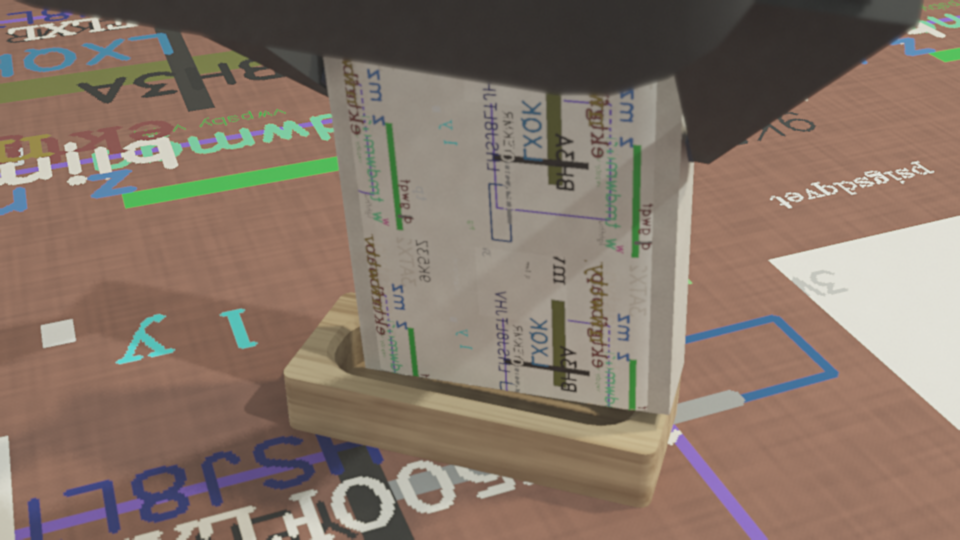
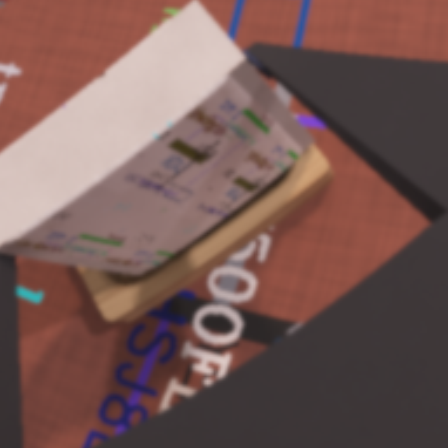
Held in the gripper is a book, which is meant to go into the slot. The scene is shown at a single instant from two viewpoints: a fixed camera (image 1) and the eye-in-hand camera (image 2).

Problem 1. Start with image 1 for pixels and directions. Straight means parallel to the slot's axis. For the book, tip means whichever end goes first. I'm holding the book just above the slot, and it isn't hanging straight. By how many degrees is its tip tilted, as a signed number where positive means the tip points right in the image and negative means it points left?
3°
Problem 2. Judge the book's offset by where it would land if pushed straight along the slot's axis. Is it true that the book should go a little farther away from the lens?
Yes
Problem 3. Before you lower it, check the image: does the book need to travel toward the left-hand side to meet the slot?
Yes
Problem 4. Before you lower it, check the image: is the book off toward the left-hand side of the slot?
No
